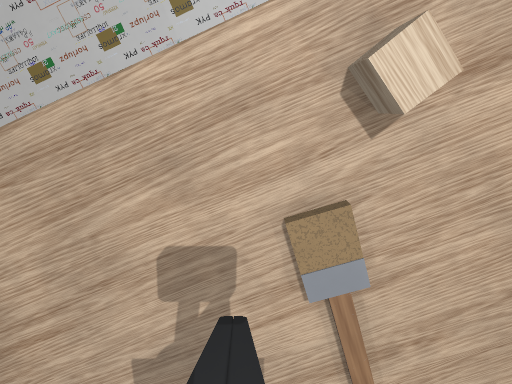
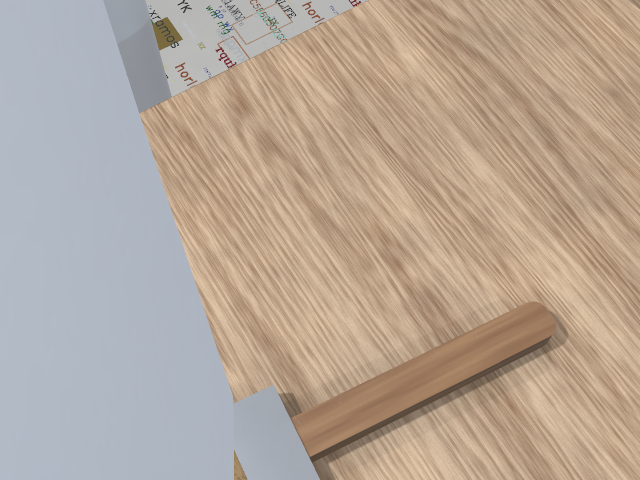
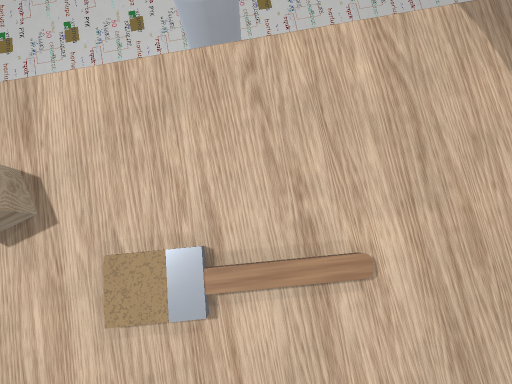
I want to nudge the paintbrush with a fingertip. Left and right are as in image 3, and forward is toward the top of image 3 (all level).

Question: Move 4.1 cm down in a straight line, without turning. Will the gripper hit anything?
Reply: No
